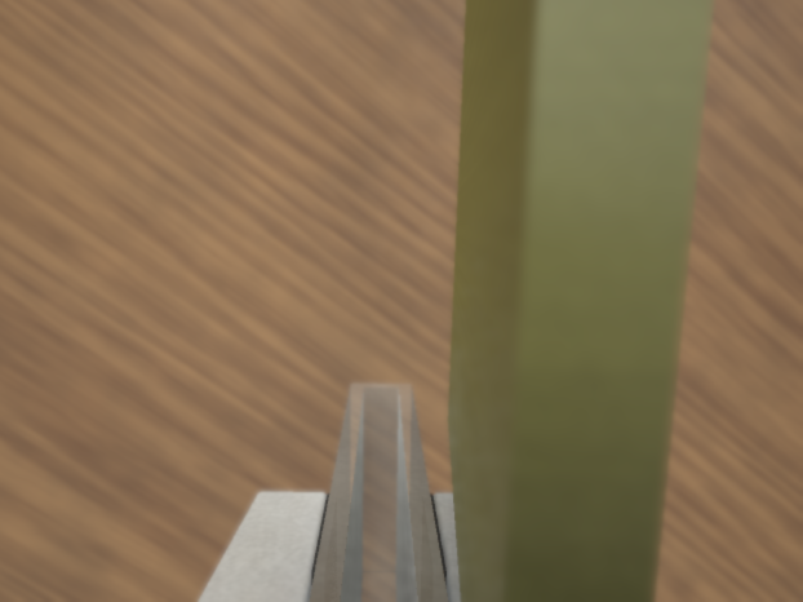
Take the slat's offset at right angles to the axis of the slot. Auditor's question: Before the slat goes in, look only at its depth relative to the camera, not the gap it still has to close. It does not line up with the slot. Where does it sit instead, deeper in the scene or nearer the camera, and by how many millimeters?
Nearer the camera, 16 mm
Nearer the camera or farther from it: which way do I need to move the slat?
Farther from it.
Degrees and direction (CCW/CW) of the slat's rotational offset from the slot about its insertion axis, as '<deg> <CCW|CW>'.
5.2 CW
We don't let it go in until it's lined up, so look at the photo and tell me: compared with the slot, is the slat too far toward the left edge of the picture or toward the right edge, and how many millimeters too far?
Toward the right edge, 12 mm
